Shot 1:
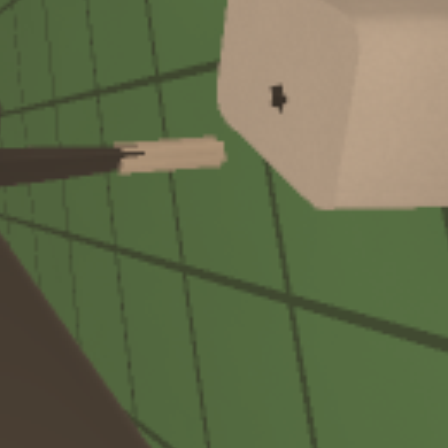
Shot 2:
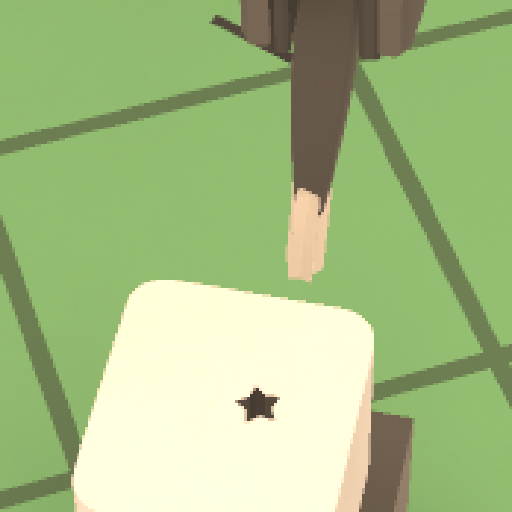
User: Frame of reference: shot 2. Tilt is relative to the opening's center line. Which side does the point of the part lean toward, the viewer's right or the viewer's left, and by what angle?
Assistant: The viewer's left, 3°
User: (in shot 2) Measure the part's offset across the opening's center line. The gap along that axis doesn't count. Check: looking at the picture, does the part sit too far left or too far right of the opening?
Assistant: Too far right
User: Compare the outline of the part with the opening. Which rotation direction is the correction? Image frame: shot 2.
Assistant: Counterclockwise
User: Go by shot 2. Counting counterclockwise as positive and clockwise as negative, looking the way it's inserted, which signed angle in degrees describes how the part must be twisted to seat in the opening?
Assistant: 21°
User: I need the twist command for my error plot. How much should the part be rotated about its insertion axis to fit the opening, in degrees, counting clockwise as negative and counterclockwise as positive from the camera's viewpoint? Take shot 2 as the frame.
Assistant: 21°
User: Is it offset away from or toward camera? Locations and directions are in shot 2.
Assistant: Away
